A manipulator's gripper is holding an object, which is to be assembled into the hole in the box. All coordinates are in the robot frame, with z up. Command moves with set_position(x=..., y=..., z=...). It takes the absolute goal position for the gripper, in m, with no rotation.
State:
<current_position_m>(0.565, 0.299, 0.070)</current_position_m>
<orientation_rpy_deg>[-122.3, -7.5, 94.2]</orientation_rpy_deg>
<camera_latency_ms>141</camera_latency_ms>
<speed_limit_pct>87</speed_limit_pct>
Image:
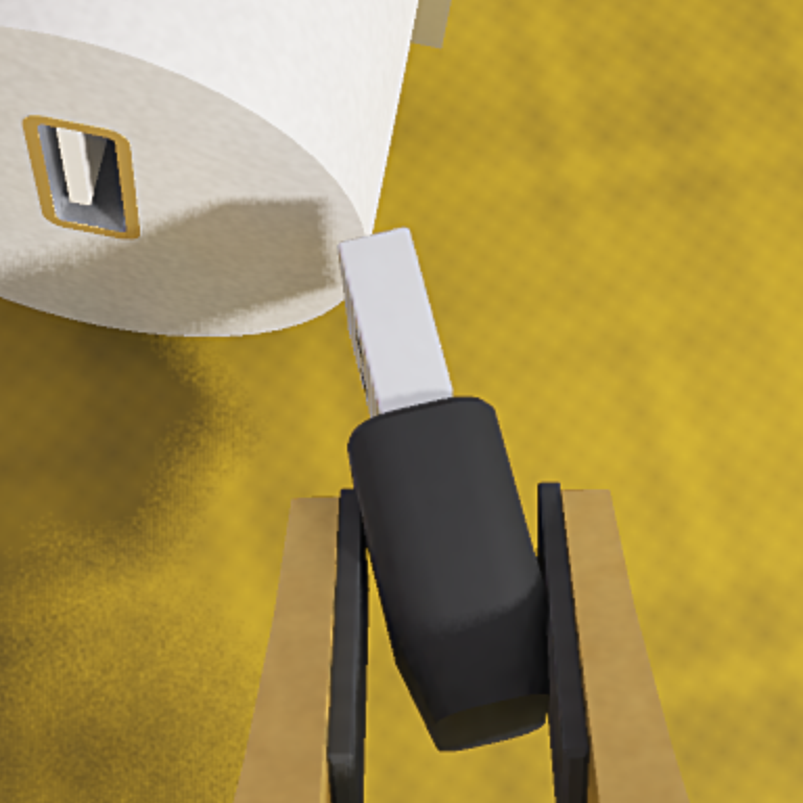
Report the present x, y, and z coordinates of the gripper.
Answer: (0.565, 0.299, 0.070)
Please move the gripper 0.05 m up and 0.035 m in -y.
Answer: set_position(x=0.565, y=0.264, z=0.120)
